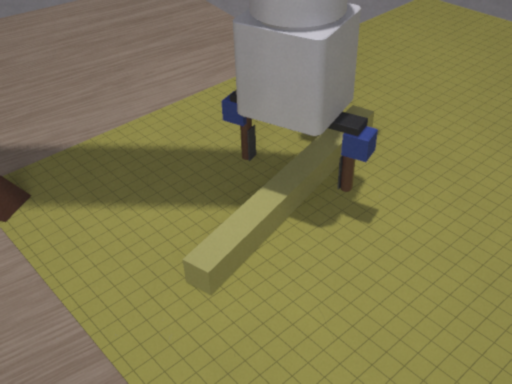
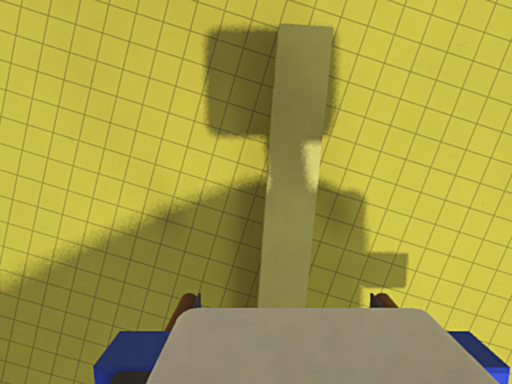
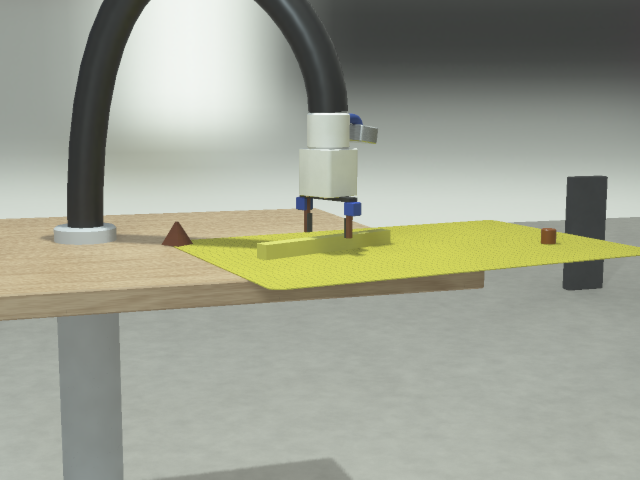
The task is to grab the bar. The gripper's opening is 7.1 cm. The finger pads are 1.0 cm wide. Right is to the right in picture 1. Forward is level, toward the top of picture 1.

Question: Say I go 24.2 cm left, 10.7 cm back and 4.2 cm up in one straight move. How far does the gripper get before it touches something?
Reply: All the way
